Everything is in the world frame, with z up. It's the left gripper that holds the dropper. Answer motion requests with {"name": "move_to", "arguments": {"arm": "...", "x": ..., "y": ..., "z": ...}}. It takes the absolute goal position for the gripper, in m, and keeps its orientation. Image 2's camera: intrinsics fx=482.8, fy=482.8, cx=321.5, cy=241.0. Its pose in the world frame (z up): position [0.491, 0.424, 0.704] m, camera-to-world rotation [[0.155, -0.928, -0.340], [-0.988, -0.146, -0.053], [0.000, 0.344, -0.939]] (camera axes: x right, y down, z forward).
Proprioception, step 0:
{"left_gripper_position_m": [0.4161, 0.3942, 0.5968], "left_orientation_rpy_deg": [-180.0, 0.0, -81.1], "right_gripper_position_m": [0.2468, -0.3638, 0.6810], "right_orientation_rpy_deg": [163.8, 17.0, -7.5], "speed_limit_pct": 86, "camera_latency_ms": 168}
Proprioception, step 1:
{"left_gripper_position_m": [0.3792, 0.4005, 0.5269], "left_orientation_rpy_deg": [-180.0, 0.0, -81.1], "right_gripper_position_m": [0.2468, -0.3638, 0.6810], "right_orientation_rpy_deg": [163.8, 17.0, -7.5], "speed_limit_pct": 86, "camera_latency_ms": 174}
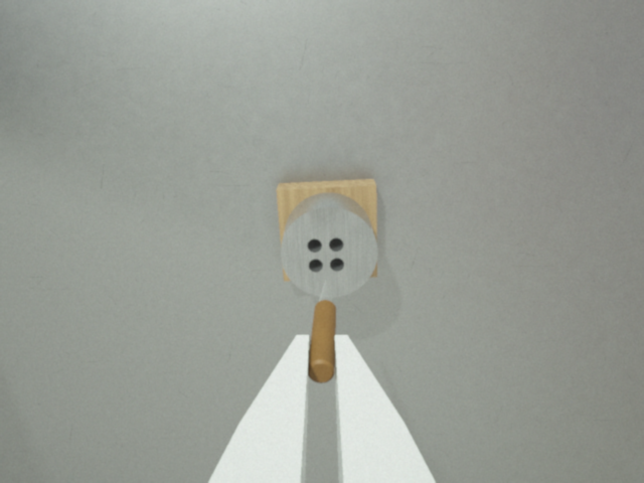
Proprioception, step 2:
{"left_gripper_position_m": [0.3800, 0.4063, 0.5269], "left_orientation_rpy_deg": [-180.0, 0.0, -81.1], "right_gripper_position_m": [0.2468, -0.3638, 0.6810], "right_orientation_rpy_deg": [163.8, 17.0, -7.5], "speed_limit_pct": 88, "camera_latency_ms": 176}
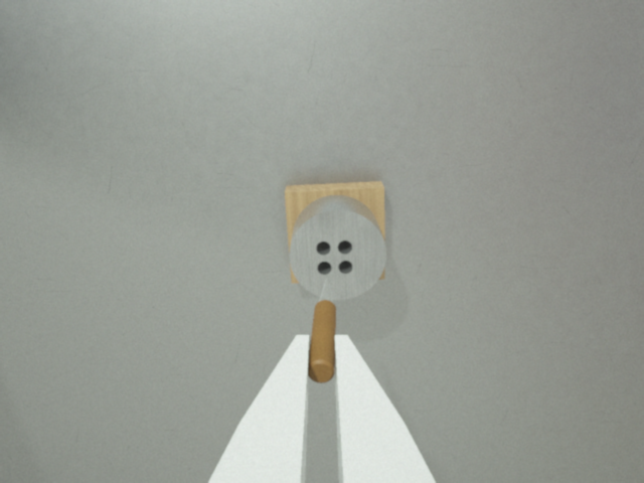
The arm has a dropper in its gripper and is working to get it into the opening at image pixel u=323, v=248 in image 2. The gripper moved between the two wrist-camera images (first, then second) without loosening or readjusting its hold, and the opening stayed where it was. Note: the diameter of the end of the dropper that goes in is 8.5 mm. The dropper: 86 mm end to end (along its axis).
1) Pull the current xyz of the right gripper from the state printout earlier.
[0.2468, -0.3638, 0.6810]

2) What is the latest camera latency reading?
176 ms

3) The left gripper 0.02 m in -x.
{"name": "move_to", "arguments": {"arm": "left", "x": 0.3600, "y": 0.4063, "z": 0.5269}}
